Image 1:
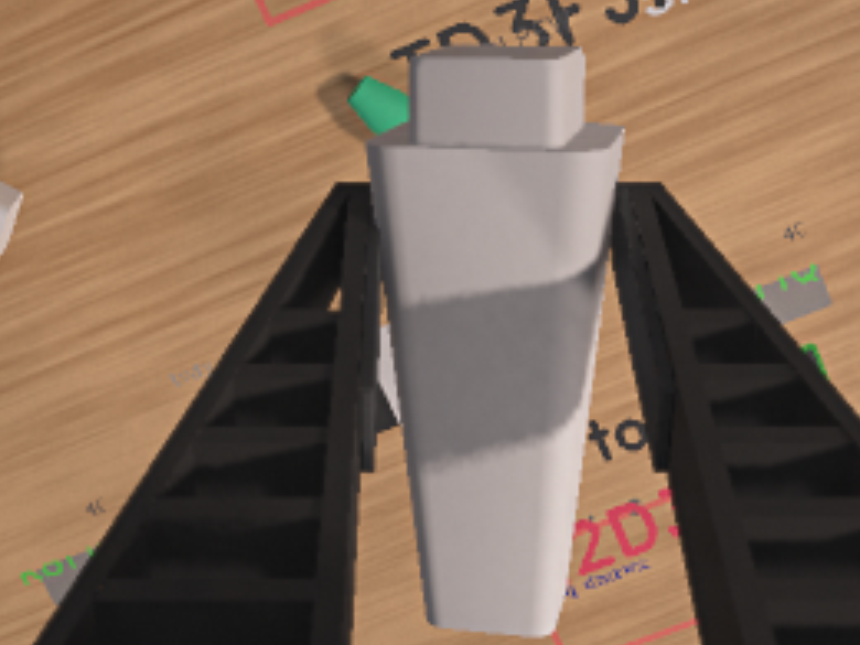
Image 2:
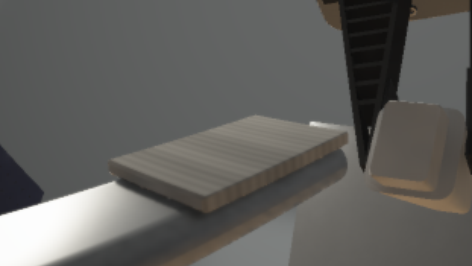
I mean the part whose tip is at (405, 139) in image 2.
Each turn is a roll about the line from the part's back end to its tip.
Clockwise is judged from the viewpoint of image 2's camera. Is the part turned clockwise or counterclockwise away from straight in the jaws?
clockwise

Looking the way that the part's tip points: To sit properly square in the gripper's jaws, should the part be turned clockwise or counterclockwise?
clockwise
